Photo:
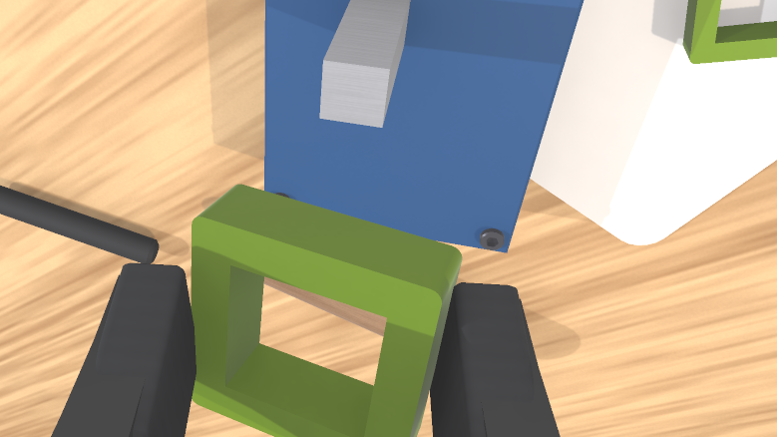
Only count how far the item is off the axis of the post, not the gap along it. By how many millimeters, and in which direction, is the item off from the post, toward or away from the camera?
6.2 mm toward the camera
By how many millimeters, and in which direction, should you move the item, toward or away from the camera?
6.2 mm away from the camera
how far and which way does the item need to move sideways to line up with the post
6.3 mm left
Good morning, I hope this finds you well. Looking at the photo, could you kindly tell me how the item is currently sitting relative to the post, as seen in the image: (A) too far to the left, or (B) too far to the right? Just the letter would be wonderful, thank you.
B
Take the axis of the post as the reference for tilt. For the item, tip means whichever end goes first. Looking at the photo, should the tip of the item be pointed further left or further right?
It should be pointed further left.
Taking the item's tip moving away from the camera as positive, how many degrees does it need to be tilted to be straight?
-7.5°
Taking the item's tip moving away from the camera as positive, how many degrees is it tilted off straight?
7.5°
